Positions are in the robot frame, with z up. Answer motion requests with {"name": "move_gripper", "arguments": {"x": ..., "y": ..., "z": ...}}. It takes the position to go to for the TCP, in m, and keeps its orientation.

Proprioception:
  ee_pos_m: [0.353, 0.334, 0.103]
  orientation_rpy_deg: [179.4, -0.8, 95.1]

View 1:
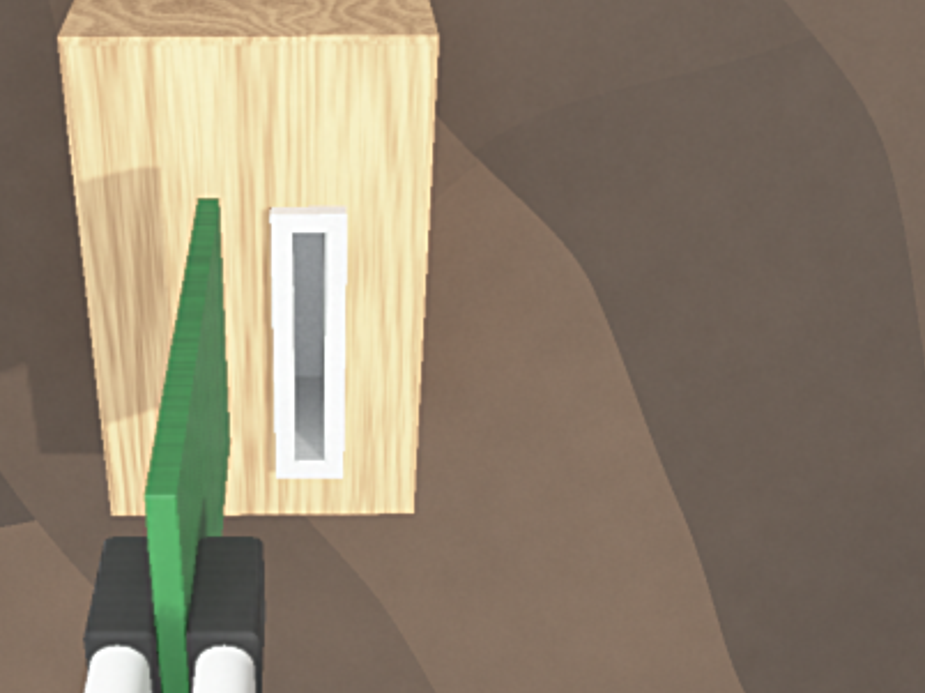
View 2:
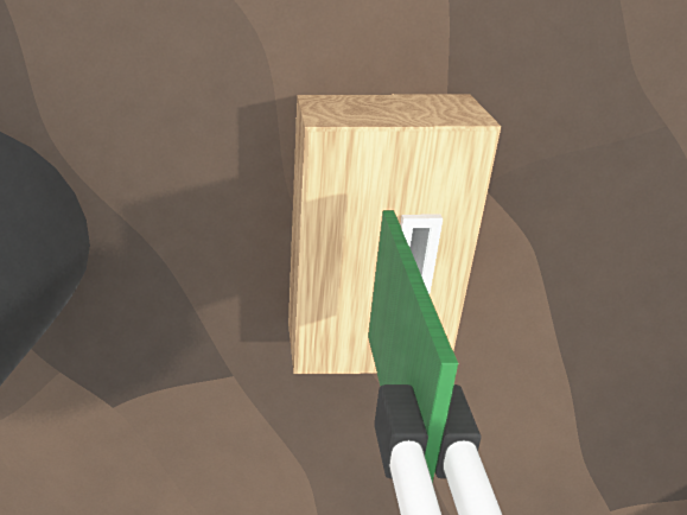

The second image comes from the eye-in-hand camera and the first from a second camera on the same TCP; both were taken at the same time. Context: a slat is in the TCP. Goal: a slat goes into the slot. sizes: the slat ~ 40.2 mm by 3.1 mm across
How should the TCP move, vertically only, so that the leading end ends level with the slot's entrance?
{"name": "move_gripper", "arguments": {"x": 0.353, "y": 0.334, "z": 0.089}}
